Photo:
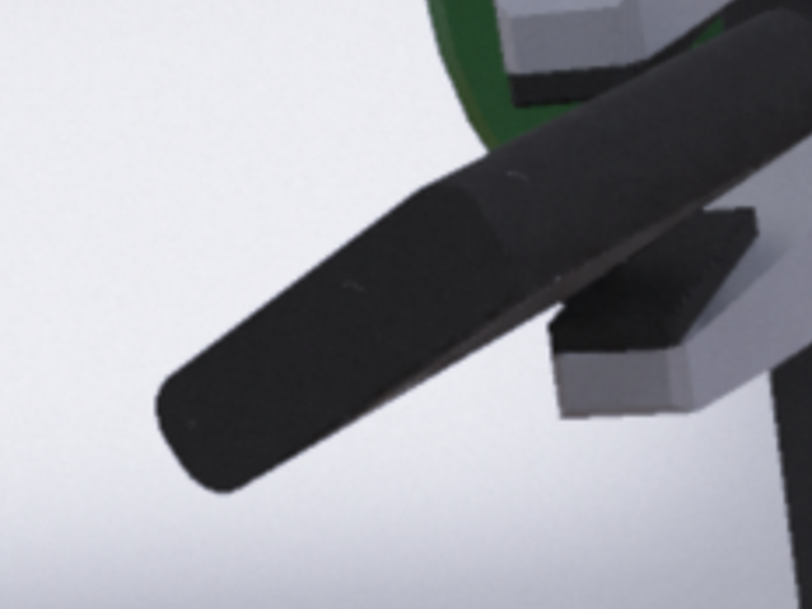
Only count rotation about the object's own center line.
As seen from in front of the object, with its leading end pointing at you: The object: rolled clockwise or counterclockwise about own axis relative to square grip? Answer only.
Counterclockwise
